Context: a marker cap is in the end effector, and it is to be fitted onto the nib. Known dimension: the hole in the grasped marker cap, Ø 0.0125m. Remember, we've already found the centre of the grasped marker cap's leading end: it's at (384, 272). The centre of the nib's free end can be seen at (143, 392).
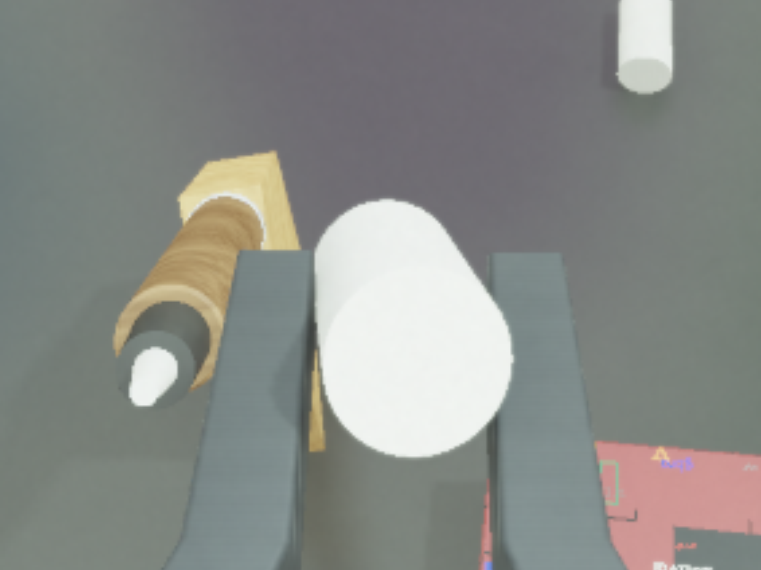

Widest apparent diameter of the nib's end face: 28 px
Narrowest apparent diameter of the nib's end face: 27 px
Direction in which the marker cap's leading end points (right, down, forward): [-0.13, -0.01, 0.99]
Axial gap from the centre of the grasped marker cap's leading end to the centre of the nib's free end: 9 mm
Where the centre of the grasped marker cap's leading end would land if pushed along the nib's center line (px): (382, 253)
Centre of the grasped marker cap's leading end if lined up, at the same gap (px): (128, 422)

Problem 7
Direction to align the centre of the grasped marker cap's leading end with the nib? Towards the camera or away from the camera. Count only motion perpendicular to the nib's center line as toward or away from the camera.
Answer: Away

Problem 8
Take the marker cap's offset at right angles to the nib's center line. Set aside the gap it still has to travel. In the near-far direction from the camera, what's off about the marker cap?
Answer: It's too near the camera.

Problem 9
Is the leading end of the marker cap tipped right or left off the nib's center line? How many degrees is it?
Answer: Left, 4°

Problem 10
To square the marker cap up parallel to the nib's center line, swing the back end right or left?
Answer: Left
